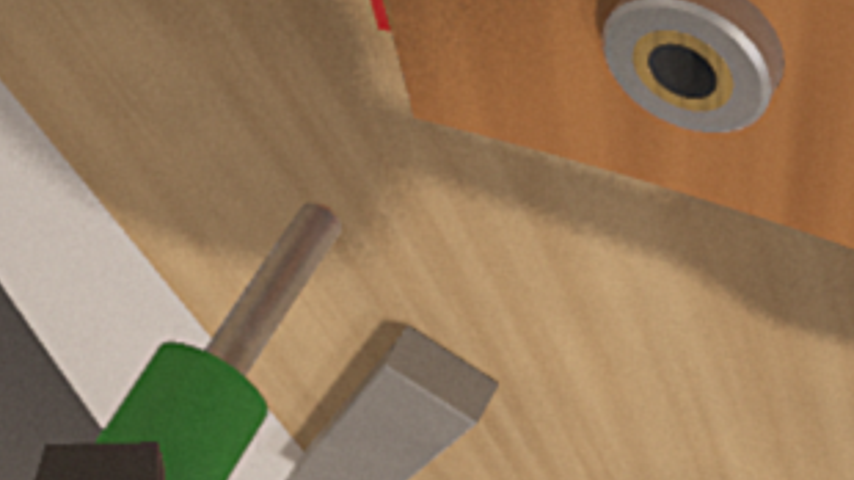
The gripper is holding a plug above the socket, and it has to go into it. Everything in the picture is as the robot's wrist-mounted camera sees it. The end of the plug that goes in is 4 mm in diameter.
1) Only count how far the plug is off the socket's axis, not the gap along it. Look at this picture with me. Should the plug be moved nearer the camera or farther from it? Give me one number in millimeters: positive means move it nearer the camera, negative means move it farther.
+37.0 mm
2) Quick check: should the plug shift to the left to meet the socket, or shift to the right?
It should shift to the right.
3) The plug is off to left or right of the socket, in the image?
Left
